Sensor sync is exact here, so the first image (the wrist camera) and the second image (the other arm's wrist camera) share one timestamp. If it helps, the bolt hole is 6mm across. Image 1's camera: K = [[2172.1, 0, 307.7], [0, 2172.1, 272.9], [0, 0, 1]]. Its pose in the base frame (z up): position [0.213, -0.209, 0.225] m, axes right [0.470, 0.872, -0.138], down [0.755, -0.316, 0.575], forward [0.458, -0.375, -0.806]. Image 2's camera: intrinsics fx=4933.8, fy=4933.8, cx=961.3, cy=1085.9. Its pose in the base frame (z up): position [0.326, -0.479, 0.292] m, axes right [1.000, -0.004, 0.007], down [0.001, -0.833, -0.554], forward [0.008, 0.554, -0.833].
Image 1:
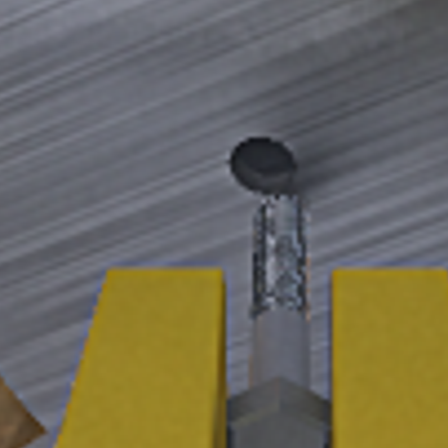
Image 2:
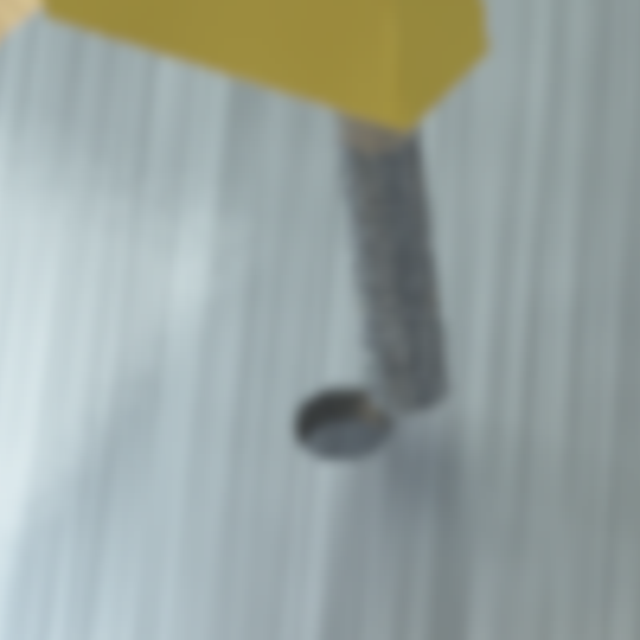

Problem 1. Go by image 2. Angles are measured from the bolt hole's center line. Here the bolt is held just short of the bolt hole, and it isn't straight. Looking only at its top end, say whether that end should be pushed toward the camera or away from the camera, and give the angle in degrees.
Toward the camera, 10°
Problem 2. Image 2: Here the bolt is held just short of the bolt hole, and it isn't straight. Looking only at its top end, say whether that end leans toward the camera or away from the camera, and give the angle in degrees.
Away from the camera, 10°
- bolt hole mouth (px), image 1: x=262, y=165
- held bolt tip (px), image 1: x=283, y=218
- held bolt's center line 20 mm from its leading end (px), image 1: x=280, y=337
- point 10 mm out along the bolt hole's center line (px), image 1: x=244, y=229
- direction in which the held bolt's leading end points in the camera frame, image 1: [0.00, -0.50, 0.87]
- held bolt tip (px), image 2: x=410, y=393
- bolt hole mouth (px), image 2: x=342, y=423
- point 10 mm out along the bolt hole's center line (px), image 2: x=326, y=310
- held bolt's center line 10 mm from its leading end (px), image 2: x=393, y=258
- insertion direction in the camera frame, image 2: [-0.01, 0.55, 0.83]
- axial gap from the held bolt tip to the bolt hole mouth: 3 mm
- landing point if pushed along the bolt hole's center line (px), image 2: x=413, y=422
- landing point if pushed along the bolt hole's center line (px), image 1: x=287, y=202
